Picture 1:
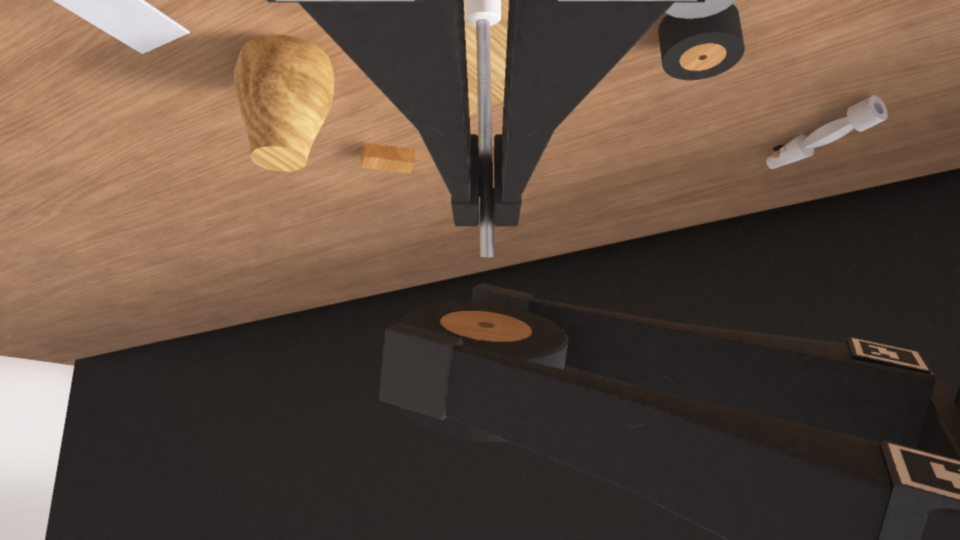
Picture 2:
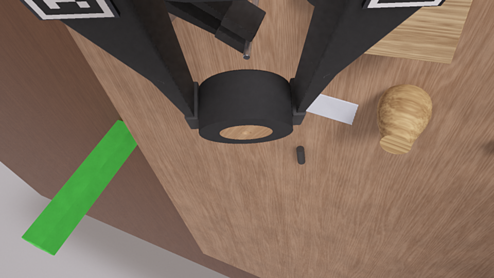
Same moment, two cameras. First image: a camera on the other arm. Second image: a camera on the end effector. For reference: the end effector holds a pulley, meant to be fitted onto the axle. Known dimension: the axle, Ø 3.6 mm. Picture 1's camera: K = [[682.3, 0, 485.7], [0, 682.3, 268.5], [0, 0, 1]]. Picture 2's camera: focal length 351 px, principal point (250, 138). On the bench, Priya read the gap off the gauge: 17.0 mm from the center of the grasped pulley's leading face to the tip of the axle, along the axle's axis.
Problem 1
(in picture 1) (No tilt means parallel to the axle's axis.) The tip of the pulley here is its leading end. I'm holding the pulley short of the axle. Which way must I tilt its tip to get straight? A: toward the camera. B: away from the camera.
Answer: B
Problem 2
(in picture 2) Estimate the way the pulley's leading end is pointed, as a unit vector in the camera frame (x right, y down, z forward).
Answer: [-0.04, -0.97, 0.25]
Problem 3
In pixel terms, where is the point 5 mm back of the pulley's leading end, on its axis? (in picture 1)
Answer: (483, 343)
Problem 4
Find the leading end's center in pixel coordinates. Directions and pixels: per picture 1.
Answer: (486, 325)
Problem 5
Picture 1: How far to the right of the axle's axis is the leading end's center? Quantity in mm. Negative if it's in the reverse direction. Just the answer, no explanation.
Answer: -0.6
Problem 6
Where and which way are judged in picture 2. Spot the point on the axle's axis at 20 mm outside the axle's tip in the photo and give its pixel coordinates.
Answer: (240, 92)
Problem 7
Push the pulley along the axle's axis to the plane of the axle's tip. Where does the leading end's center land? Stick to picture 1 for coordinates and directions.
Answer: (485, 258)
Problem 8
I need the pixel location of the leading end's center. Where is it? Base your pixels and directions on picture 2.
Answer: (244, 88)
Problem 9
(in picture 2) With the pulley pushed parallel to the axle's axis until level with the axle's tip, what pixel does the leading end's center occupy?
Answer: (248, 59)
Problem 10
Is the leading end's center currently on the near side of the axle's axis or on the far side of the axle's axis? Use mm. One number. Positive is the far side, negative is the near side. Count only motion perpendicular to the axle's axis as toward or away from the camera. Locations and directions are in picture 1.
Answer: 1.6
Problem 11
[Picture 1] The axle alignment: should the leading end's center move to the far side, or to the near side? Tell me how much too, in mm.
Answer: 1.6 mm to the near side
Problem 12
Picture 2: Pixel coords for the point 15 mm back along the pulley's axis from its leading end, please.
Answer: (245, 119)
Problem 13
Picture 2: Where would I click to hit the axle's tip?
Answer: (246, 57)
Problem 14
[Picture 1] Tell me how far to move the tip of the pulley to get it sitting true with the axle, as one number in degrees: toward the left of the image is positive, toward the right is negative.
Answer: 8°
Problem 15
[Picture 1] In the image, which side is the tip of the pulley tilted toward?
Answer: Right
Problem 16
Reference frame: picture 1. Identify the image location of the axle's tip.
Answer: (487, 258)
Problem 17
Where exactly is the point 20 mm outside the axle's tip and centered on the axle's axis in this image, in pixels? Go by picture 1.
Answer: (489, 337)
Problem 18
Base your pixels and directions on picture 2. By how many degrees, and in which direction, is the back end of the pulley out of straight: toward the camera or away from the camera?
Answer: 12°, away from the camera
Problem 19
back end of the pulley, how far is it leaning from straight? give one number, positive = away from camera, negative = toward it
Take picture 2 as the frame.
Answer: +12°
